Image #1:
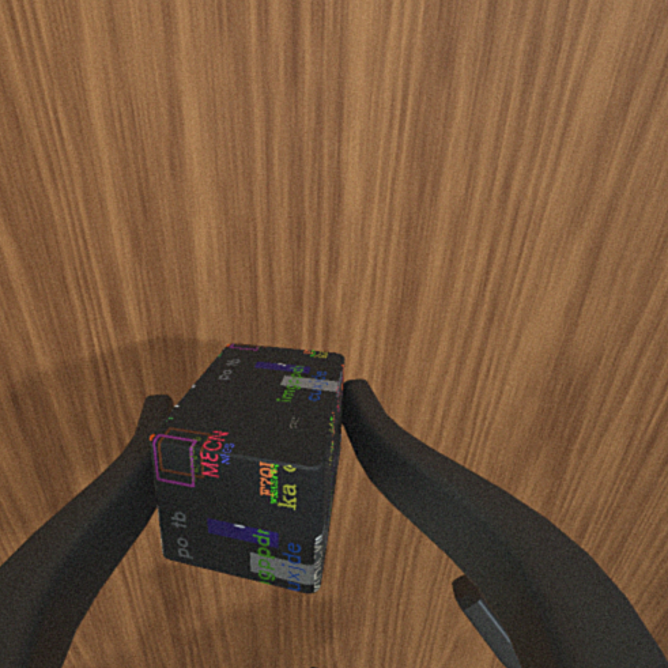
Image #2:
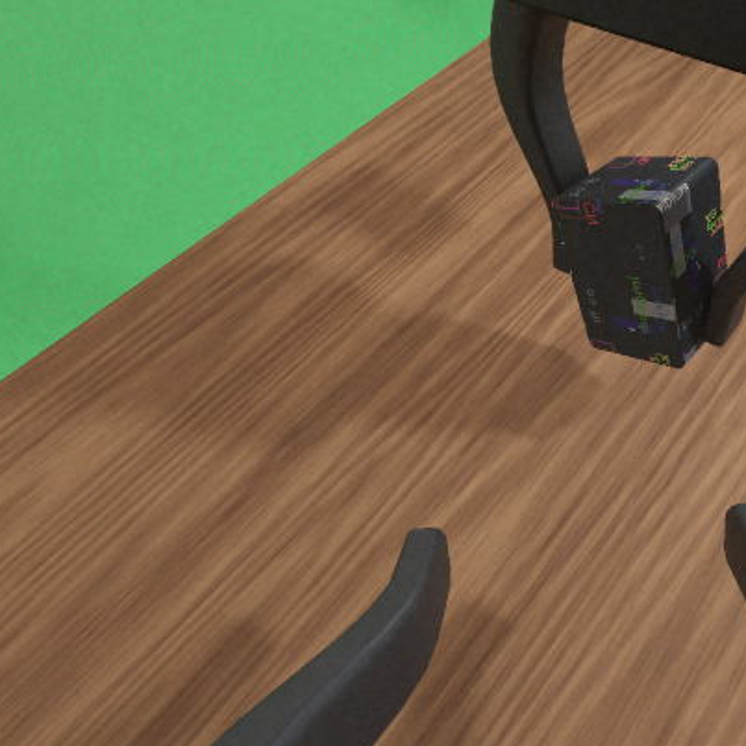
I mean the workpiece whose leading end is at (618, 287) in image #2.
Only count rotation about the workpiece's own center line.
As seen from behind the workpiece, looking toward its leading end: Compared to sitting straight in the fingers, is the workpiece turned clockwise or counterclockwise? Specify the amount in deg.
clockwise, 20°
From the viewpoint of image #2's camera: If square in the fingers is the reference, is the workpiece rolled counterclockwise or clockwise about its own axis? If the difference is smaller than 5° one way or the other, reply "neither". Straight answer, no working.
counterclockwise
